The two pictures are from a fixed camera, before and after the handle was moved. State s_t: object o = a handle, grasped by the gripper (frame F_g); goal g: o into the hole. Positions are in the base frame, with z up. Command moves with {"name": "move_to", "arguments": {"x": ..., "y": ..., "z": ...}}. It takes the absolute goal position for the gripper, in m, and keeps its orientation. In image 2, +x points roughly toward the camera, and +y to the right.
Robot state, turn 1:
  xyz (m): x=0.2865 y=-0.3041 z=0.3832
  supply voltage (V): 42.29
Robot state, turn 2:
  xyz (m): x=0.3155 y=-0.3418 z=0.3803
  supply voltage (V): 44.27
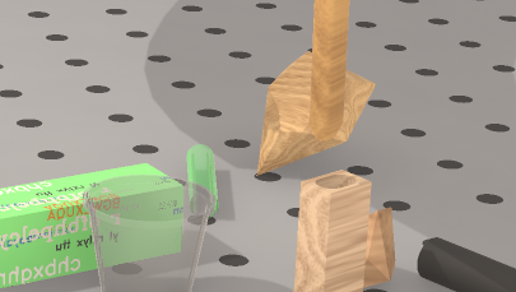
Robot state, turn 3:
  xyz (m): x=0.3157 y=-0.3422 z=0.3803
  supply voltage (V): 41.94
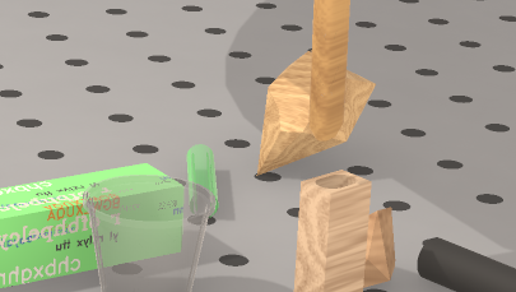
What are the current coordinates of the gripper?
x=0.3157 y=-0.3422 z=0.3803
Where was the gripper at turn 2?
x=0.3155 y=-0.3418 z=0.3803
